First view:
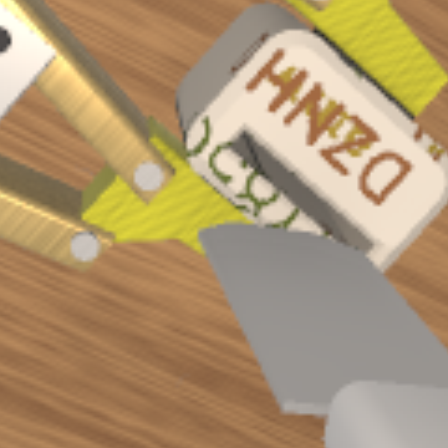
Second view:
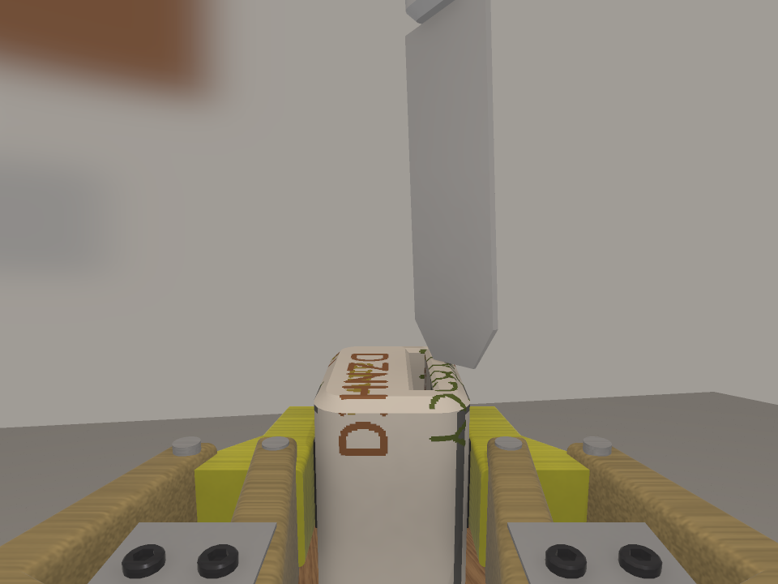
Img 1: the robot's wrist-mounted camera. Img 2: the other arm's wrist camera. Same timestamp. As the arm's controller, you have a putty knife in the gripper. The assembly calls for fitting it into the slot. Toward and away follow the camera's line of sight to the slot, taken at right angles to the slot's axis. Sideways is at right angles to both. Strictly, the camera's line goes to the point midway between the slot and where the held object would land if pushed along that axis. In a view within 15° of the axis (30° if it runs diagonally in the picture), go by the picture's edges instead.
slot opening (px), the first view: (303, 198)
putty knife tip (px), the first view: (270, 228)
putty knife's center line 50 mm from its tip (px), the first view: (355, 353)
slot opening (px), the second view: (419, 366)
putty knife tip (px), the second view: (453, 363)
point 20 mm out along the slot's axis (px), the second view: (420, 267)
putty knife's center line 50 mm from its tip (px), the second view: (445, 106)
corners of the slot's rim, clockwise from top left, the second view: (408, 349), (424, 349), (434, 388), (413, 388)
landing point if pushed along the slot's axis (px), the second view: (453, 367)
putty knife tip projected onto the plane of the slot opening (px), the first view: (270, 227)
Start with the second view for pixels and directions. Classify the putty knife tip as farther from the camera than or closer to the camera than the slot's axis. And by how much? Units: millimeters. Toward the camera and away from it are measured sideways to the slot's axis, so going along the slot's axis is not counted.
closer, 0.2 mm
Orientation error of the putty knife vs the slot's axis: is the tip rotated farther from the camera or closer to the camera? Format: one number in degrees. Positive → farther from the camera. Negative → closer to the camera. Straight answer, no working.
-5
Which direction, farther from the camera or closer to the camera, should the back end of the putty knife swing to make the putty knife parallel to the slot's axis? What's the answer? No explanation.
closer
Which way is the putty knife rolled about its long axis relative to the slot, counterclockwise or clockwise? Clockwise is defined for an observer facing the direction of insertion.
counterclockwise
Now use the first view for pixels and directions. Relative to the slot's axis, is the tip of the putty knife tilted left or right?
left
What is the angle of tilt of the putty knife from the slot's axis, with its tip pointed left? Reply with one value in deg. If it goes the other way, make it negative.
+4
